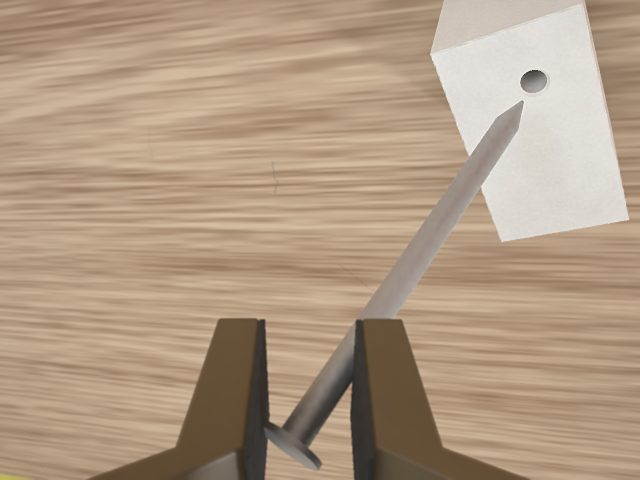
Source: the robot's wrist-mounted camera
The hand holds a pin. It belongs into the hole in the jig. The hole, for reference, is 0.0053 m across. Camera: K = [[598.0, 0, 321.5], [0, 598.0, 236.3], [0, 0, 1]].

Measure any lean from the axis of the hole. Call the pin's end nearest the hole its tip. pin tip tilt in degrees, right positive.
23

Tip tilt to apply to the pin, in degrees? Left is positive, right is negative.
+23°

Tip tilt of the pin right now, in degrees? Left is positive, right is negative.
-23°

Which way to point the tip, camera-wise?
Away from the camera.

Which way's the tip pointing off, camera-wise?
Toward the camera.

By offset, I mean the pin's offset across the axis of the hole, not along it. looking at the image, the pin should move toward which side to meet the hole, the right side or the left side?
the right side

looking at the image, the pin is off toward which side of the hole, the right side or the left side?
the left side
